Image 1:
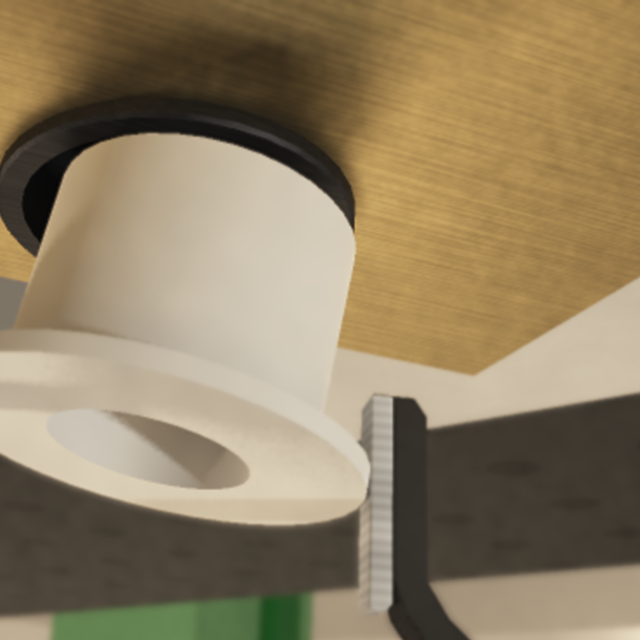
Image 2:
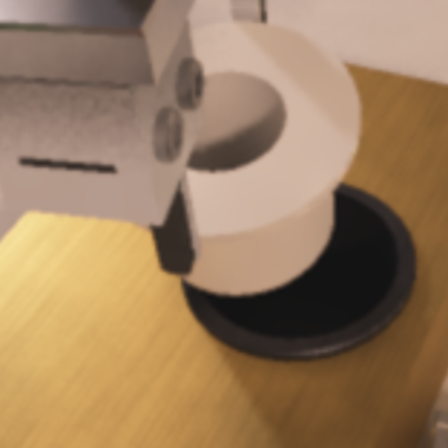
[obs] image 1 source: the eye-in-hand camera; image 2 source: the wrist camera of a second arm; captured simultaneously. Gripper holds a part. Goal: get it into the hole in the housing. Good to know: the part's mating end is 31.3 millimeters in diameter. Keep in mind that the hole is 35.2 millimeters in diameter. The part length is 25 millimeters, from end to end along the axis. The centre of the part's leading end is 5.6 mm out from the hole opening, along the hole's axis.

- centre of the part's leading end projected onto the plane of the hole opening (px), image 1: (210, 183)
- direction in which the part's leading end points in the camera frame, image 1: [0.22, -0.91, 0.34]
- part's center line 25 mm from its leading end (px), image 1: (148, 449)

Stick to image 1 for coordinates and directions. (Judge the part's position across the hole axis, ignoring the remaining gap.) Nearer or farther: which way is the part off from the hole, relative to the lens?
Nearer

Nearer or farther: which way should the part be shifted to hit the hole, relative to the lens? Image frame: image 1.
Farther

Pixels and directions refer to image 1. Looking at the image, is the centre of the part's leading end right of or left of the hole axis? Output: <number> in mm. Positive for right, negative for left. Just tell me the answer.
+4

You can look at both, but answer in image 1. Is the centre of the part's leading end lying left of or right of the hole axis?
right

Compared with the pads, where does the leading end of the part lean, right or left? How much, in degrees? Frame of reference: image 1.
right, 9.4 degrees
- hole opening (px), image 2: (296, 257)
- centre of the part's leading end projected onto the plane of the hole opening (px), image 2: (247, 238)
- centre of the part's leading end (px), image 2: (243, 216)
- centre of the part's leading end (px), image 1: (207, 229)

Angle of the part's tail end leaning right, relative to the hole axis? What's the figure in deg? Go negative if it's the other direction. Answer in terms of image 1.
-9.3

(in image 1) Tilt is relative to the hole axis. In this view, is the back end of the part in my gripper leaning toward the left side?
Yes
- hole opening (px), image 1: (175, 226)
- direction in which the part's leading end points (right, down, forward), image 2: [0.15, 0.55, 0.82]
